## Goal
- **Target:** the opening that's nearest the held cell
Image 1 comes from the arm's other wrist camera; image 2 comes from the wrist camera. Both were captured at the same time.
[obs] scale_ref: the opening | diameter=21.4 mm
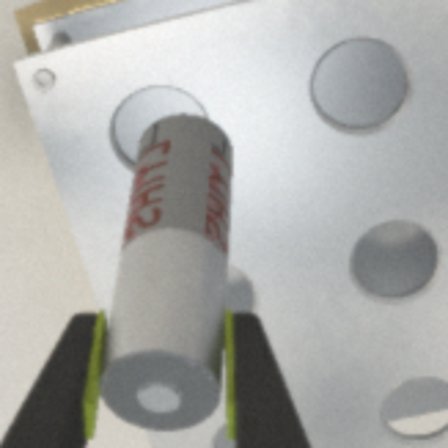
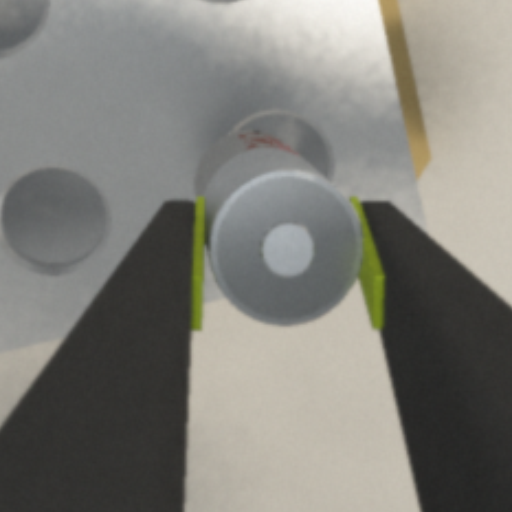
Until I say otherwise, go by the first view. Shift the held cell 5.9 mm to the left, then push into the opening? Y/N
No. Swing the held cell's back end 13° nearer to the camera, pivoting on its tip. Then make that move, and push it straight in.
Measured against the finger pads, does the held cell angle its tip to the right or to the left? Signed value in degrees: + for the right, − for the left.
3
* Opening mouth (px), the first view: (160, 133)
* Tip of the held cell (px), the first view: (185, 152)
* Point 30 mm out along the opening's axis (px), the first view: (154, 188)
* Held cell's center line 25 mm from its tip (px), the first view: (177, 224)
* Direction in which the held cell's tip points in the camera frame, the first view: [0.05, -0.71, 0.70]
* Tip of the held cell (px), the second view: (248, 184)
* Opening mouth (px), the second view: (276, 166)
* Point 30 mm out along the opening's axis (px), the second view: (284, 221)
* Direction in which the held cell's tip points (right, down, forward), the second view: [-0.10, 0.02, 0.99]
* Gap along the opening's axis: 10.8 mm
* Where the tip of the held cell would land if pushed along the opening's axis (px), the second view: (247, 165)
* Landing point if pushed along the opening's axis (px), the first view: (186, 133)
